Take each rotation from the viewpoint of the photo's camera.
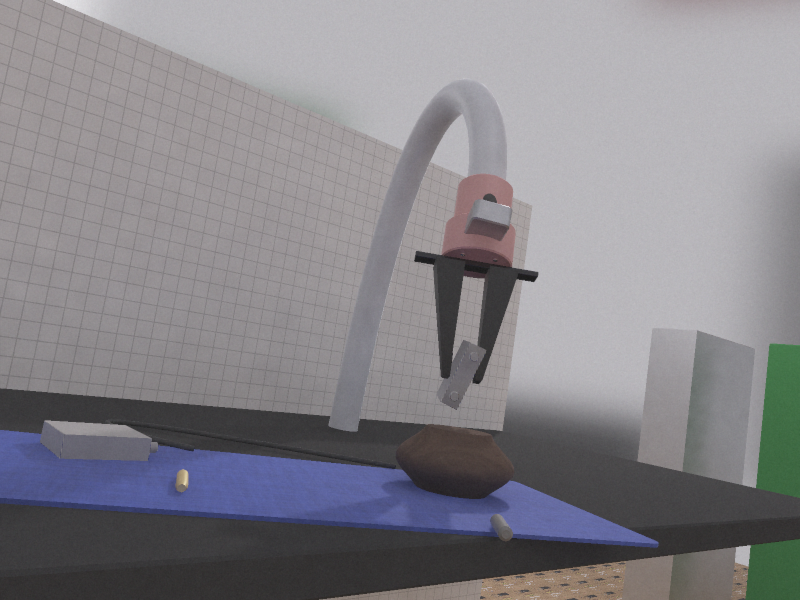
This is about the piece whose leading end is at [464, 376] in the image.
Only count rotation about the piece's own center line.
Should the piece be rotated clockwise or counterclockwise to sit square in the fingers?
Counterclockwise
